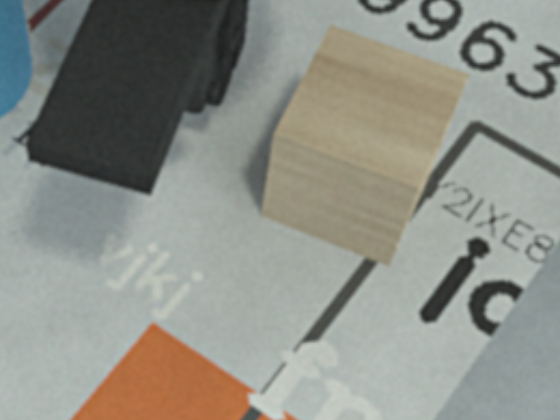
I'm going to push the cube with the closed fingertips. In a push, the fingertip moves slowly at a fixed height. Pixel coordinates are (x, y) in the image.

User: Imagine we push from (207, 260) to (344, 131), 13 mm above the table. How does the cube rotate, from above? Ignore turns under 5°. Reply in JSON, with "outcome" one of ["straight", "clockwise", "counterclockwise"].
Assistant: {"outcome": "clockwise"}
